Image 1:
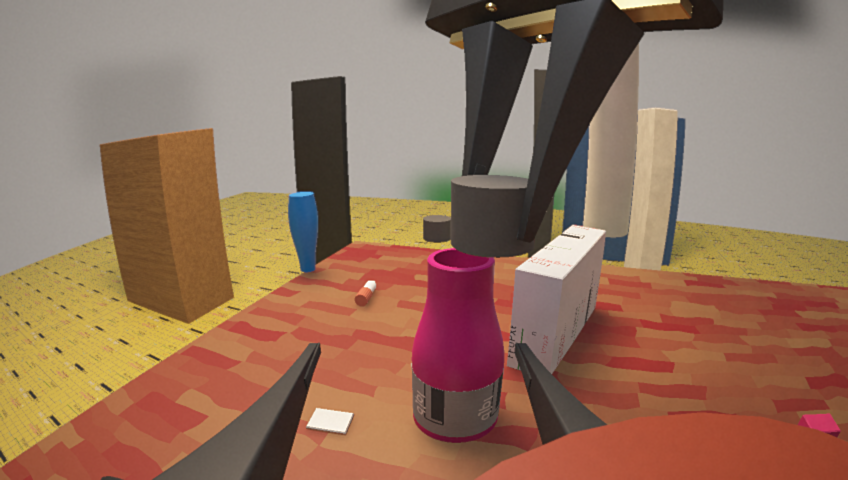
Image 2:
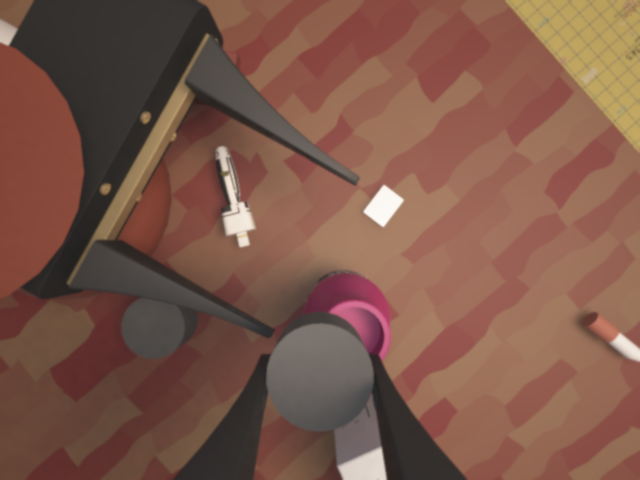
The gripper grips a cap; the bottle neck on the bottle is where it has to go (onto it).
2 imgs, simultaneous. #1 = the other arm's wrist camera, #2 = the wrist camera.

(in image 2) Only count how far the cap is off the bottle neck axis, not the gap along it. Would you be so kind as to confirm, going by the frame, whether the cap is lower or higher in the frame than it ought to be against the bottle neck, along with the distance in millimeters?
Lower, 5.5 mm
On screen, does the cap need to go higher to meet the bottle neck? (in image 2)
Yes
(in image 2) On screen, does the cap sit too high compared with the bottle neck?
No
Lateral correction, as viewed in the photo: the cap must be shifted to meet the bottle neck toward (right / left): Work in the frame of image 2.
Right
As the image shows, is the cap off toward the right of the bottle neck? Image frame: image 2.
No
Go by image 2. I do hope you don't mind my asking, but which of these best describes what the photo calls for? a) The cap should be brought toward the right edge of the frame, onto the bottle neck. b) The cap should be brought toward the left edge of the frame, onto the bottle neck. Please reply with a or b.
a
